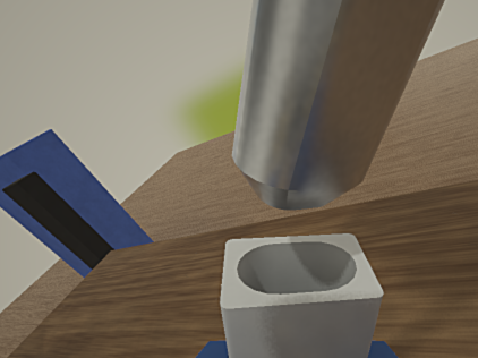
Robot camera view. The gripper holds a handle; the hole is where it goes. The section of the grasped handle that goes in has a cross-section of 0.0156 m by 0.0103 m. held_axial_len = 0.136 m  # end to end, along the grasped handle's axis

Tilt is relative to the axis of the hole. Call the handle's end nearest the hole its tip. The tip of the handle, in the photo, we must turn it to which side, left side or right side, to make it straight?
right
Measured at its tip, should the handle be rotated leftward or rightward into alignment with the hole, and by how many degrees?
Rightward, 14°
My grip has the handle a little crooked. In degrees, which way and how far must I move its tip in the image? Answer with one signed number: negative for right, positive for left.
-14°
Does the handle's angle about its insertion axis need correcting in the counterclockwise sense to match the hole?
No.
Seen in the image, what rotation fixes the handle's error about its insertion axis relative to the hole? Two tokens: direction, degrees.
clockwise 22
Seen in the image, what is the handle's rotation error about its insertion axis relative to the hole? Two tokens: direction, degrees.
anticlockwise 22
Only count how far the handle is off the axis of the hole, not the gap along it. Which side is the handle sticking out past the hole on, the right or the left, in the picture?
left
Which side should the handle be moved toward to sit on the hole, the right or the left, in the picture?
right
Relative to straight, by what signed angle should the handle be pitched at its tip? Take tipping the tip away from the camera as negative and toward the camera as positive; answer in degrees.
+6°
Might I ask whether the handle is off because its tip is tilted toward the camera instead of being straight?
No
